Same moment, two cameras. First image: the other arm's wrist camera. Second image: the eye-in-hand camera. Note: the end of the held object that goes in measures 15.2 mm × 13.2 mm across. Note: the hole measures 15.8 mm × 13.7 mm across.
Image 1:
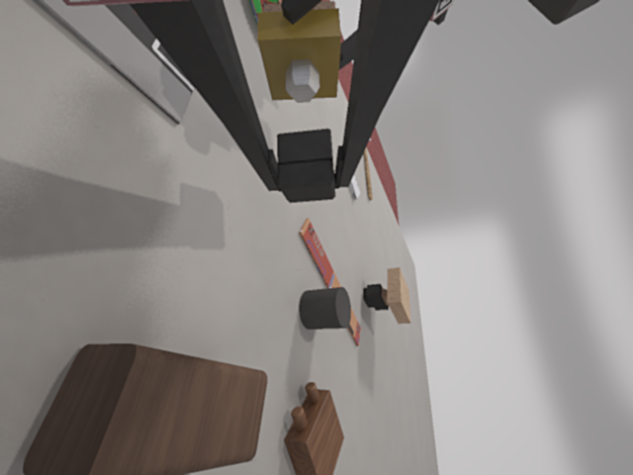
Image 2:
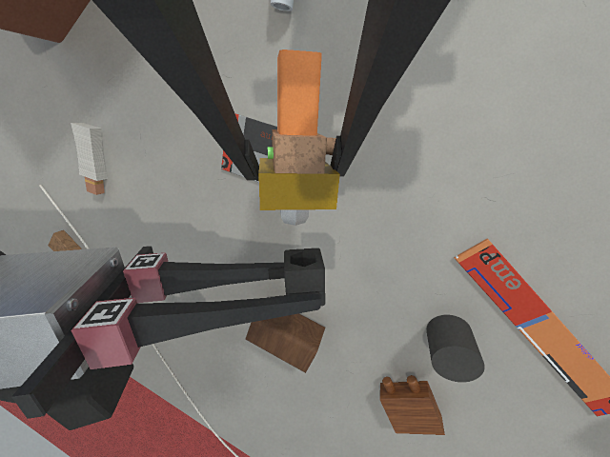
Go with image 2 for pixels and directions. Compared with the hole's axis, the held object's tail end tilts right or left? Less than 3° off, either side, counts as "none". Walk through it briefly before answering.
Tip at (294, 220)
50 mm back along its center line: (297, 110)
If it were straight, that would be at (287, 110)
The difference has a component of 9.5 px right
At about 2.4 px/mm, that's 9.5 / 2.4 = 4.0 mm
Its tail end leans asin(4.0 / 50) = 5° that way, so its tip points left
Answer: Right

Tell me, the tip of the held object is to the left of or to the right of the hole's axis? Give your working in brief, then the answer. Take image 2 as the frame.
Tip at (294, 220), hole at (303, 258)
Gap along the axis ≈ 22.1 mm
Pushed straight in, it lands at (296, 258)
Its miss has a component of 7.0 px left
Scale that way ≈ 1.89 px/mm
Offset = 7.0 / 1.89 = 3.7 mm
Answer: Left

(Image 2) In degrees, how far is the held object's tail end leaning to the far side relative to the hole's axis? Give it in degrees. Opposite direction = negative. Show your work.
If it were straight, the held object would be seen about 67° from end-on
It's seen about 67° from end-on
Its tail end leans 67 - 67 = 0°
Answer: 0
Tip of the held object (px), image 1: (302, 94)
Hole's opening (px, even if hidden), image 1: (306, 143)
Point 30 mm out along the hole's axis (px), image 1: (303, 84)
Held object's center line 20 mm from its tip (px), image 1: (301, 58)
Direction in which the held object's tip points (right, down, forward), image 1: [0.03, 0.96, -0.27]
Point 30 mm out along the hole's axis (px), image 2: (300, 205)
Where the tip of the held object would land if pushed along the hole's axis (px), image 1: (304, 139)

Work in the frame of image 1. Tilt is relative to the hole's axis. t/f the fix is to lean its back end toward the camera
true

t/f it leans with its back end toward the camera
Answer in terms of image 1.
false
